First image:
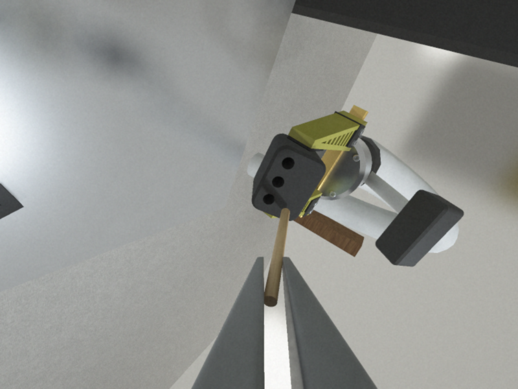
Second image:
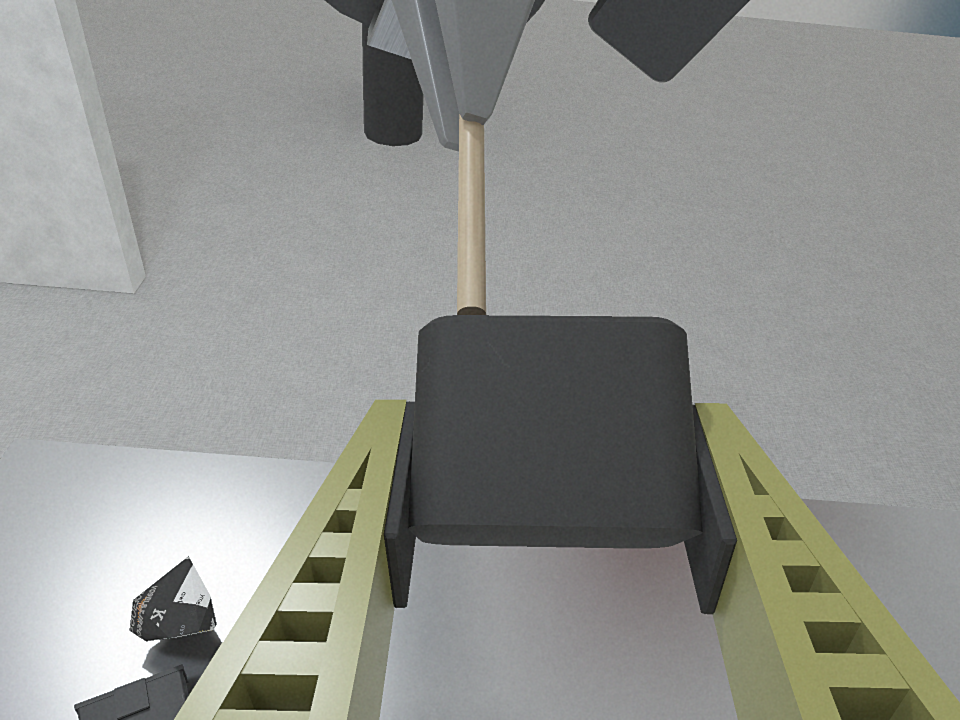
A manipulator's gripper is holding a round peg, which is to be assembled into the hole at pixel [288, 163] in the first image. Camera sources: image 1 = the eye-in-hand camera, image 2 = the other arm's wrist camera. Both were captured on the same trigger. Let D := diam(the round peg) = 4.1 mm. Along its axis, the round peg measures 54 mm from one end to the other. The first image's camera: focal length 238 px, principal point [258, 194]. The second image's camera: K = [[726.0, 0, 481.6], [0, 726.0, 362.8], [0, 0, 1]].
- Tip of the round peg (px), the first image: [285, 211]
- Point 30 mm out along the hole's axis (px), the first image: [296, 192]
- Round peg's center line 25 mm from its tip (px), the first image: [280, 241]
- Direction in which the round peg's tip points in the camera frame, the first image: [0.18, -0.39, 0.90]
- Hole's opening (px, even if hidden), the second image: [615, 360]
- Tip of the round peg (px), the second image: [471, 314]
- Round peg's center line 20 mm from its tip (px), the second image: [471, 203]
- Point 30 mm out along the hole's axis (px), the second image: [608, 186]
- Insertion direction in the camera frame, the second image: [-0.02, 0.94, -0.33]
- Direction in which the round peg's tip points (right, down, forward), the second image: [0.01, 0.87, -0.49]
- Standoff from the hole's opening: 3.2 mm
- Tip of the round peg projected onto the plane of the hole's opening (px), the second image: [471, 336]
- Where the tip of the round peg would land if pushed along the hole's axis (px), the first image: [284, 208]

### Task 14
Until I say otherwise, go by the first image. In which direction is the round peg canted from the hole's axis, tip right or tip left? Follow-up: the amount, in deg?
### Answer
9° right

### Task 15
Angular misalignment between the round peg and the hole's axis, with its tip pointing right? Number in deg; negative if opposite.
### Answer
9

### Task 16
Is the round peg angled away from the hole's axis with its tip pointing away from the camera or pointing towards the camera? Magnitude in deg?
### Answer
5° away

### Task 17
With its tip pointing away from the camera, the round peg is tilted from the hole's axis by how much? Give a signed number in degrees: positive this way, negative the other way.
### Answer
5

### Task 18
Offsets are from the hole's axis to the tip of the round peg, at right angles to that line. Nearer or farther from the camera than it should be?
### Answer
farther

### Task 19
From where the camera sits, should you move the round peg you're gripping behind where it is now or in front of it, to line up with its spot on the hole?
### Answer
In front

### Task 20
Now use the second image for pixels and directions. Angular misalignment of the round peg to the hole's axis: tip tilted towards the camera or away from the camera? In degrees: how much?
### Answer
10° towards
